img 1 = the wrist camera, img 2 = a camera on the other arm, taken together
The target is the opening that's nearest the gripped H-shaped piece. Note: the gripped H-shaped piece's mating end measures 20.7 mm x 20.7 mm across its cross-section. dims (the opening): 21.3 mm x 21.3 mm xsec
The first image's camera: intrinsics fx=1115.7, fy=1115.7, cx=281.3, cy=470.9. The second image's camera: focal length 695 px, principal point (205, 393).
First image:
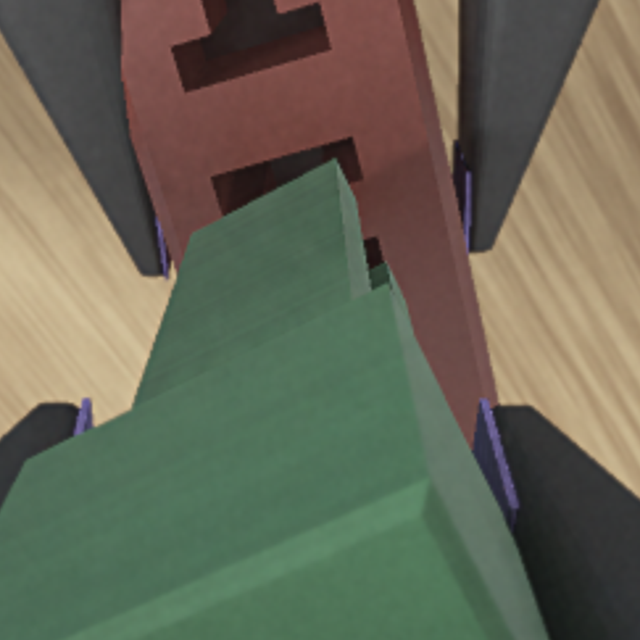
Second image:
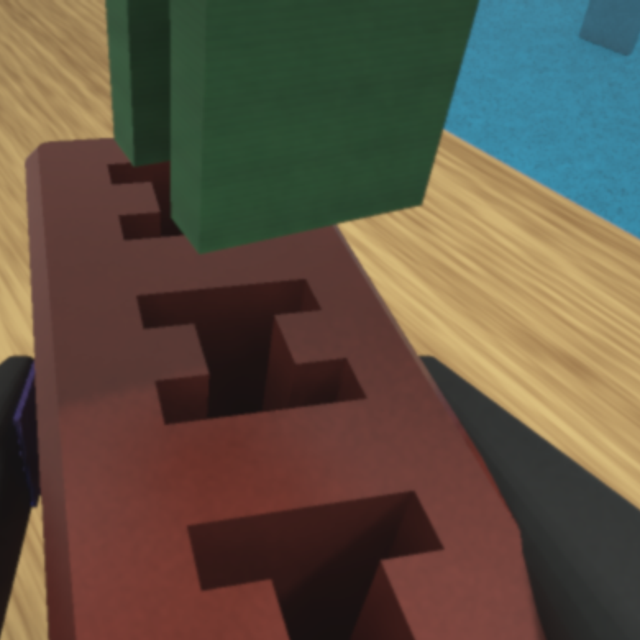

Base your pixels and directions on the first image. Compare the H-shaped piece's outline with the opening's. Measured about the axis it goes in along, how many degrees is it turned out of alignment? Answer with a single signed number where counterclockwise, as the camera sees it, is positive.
+12 degrees
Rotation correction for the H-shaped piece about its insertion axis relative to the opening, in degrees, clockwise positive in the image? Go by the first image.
+12
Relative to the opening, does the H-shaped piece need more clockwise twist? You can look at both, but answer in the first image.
Yes.
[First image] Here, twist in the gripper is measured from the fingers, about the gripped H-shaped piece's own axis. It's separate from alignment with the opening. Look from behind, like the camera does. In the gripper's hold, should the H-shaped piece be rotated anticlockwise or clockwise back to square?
It should be rotated clockwise by 28 degrees.
